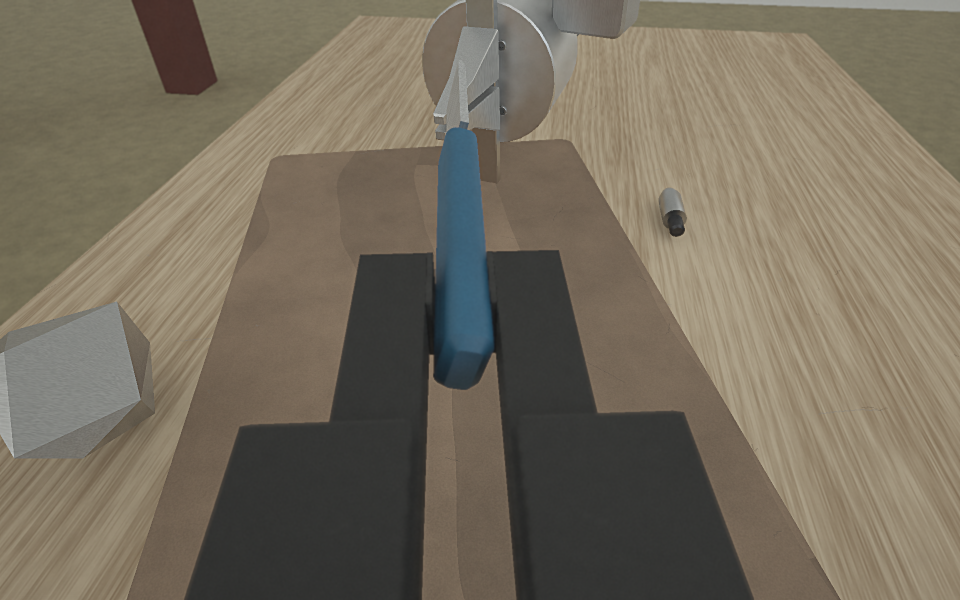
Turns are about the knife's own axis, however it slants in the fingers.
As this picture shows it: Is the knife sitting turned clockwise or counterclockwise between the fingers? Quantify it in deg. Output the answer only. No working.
16 deg clockwise
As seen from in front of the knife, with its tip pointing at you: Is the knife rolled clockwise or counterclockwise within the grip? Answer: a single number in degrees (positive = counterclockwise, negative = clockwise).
16
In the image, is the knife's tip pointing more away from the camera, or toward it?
away
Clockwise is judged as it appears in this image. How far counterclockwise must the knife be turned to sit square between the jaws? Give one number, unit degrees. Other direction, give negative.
16
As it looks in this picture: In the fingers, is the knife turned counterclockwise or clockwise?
clockwise
